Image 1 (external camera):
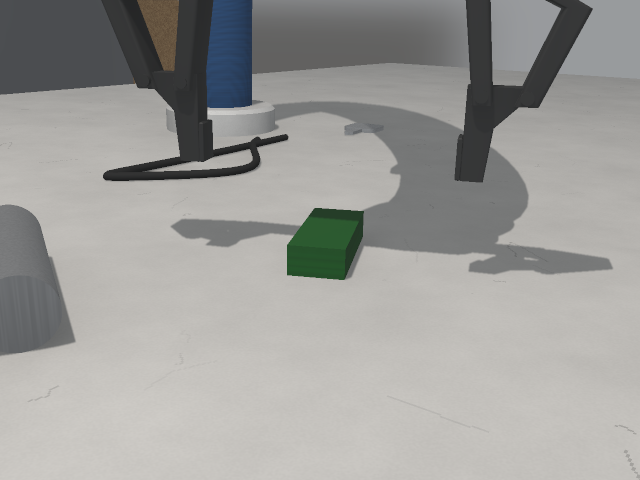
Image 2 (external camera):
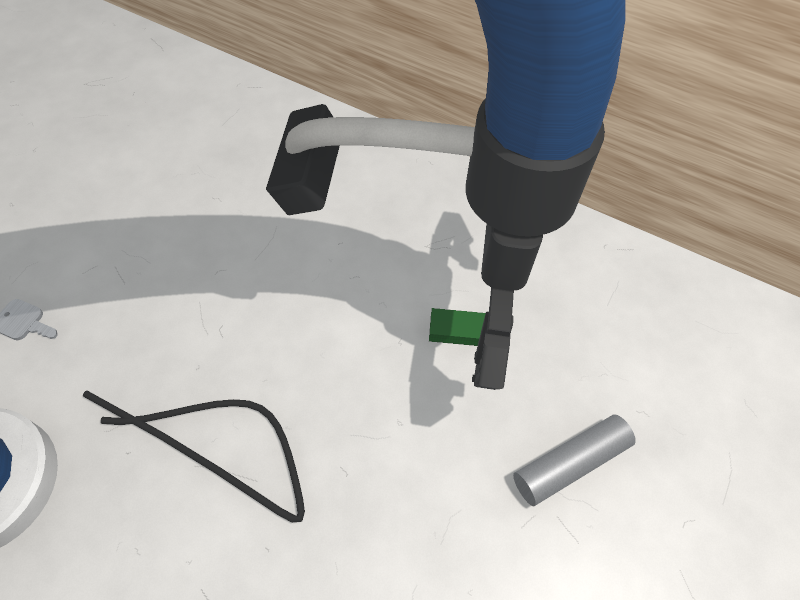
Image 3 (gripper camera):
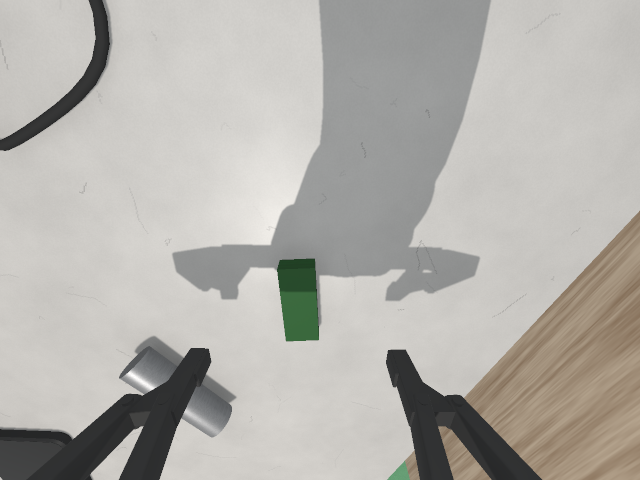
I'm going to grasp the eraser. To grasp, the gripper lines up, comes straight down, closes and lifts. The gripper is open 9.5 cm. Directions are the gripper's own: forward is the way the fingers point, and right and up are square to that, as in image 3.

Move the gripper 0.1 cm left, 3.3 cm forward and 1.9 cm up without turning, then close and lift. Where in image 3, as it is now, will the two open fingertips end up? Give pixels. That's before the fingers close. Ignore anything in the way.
(223, 289) and (375, 290)

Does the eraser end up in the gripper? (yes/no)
yes
